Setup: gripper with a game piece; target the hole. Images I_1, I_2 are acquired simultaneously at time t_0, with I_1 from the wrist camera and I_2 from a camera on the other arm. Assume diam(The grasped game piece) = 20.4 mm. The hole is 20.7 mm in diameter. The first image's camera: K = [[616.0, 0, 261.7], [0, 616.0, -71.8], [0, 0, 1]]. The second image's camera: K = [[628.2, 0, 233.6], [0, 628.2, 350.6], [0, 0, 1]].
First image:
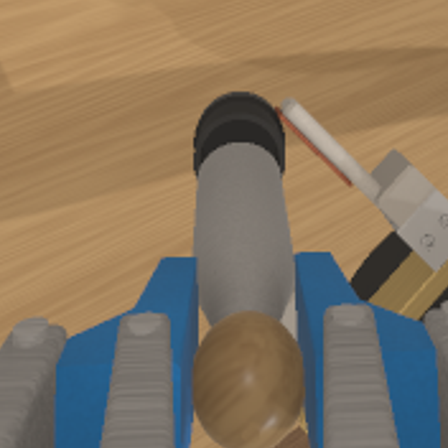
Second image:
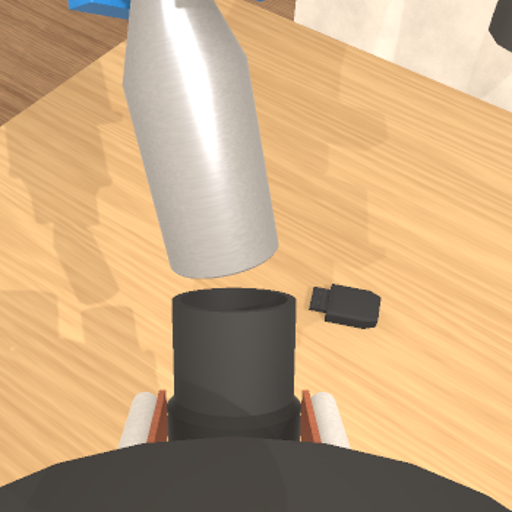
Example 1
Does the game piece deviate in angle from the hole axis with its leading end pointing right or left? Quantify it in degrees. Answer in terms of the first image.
left, 2°
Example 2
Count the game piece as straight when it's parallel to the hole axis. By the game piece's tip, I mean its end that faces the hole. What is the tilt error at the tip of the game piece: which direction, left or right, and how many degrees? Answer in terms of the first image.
Left, 2°
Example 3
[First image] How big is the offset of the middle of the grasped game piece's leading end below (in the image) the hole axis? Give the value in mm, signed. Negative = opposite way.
2
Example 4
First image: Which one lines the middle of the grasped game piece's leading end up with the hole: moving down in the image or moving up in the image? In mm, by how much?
up, 2 mm
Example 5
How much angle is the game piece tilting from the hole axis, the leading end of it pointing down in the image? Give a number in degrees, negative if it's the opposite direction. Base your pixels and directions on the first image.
-18
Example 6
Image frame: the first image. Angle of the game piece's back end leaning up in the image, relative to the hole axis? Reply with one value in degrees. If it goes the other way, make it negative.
-18
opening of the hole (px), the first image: [239, 160]
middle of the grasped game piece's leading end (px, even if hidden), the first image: [239, 179]
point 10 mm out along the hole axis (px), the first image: [239, 171]
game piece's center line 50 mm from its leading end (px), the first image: [247, 357]
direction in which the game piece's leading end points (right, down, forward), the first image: [-0.06, -0.19, 0.98]
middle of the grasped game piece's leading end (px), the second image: [224, 256]
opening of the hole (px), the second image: [234, 298]
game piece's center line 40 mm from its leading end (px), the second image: [172, 16]
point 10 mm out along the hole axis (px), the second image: [234, 246]
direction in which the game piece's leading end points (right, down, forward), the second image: [0.19, 0.85, 0.49]
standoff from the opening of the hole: 8 mm
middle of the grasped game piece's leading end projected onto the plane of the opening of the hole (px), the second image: [224, 300]
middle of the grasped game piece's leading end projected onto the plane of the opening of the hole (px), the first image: [239, 170]
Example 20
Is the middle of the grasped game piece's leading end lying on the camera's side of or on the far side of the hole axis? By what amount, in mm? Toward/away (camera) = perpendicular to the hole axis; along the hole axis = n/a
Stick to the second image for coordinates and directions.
camera's side, 2 mm
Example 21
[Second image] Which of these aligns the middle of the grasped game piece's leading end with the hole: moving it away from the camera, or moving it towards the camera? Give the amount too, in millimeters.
away, 2 mm
